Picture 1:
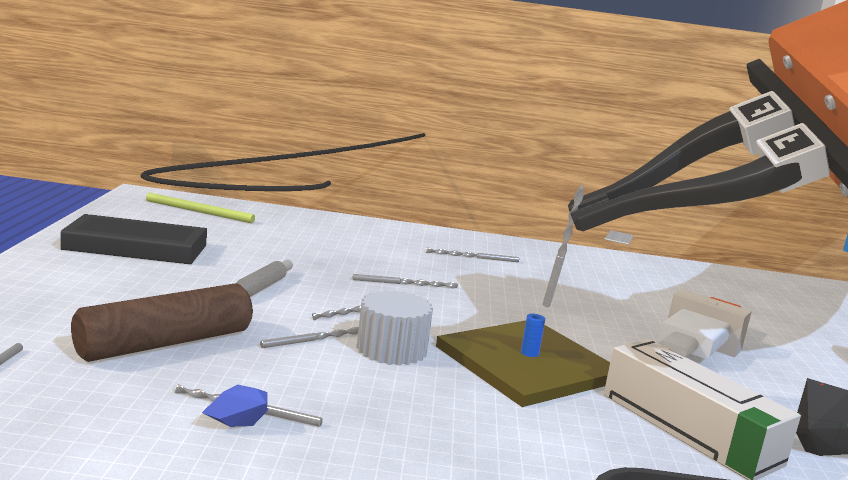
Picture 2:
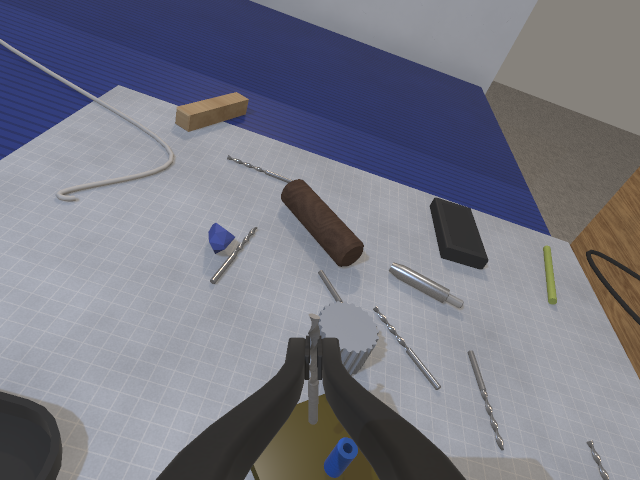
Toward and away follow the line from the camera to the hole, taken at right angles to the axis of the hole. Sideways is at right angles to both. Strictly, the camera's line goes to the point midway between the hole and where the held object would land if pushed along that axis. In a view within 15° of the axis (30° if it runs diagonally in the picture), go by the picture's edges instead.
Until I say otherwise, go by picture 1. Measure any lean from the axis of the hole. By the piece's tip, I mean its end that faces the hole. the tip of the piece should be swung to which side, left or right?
right

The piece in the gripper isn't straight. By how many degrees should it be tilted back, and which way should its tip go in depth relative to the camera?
15.5°, tip toward the camera

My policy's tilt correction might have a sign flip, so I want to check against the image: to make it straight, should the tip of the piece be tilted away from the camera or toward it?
The tip should be tilted toward the camera.

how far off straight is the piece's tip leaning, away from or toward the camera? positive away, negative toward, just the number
+15.5°

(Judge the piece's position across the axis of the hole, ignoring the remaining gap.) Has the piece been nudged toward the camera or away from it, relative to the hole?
Toward it

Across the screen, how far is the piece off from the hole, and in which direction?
3.2 mm to the right
